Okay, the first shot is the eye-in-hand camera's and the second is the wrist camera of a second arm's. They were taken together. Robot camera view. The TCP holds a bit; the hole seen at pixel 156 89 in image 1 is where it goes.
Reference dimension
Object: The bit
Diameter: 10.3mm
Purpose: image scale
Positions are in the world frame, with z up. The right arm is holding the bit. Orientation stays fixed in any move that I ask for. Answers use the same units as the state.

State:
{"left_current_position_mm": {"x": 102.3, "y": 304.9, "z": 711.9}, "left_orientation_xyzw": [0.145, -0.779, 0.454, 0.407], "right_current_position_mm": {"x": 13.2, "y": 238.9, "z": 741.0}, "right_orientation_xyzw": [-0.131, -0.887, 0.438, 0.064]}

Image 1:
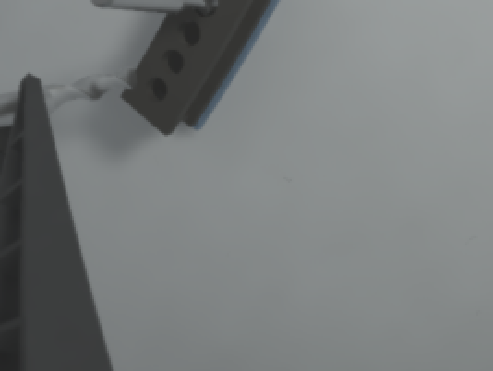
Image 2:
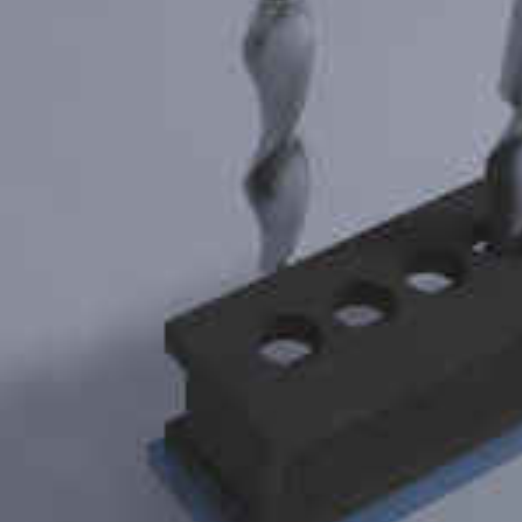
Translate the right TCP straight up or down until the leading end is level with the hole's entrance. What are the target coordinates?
{"x": 13.2, "y": 238.9, "z": 729.8}
